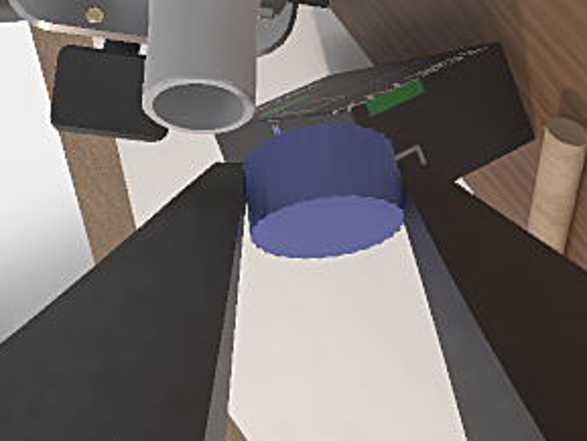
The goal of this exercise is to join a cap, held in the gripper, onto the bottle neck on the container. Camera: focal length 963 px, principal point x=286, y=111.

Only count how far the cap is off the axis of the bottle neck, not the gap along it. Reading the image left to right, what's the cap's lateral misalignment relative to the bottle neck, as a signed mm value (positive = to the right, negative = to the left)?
+19.4 mm
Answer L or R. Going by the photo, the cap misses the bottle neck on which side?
R
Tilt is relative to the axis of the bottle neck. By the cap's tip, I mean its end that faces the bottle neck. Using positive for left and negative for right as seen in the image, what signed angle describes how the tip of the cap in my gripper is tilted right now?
6°
